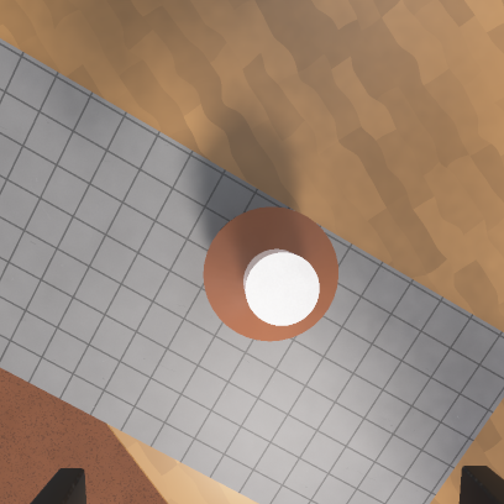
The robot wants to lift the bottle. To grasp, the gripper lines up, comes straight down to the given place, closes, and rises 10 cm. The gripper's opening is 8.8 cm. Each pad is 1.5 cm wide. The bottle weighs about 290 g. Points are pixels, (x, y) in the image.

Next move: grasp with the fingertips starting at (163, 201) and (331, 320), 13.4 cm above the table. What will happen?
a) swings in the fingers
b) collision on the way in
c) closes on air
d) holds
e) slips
d
